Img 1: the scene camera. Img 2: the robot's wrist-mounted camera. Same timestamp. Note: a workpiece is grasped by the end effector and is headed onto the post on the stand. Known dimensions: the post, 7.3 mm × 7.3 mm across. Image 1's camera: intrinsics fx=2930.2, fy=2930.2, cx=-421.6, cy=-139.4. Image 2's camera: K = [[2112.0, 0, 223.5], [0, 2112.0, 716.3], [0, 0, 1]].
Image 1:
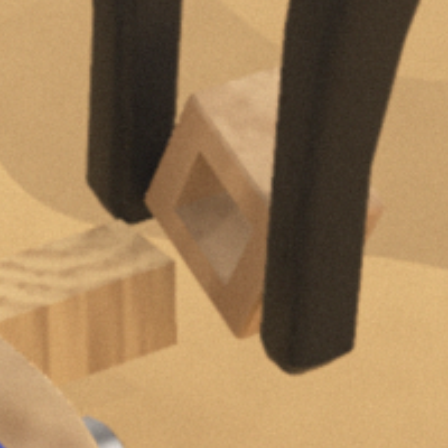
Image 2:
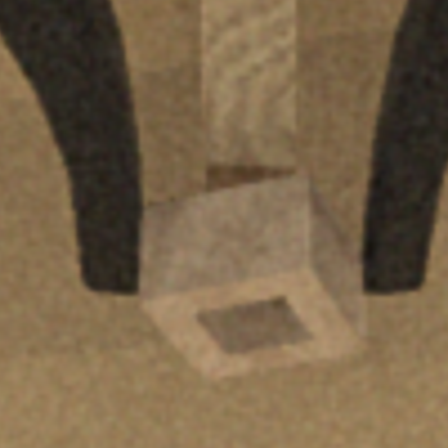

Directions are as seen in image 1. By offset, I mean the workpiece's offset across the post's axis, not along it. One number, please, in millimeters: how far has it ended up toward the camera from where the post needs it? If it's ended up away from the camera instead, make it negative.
+2.0 mm
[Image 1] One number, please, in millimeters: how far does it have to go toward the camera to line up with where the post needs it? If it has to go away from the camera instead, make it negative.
-2.0 mm
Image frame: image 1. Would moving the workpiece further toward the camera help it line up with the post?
No
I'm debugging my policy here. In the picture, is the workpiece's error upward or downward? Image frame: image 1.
Upward
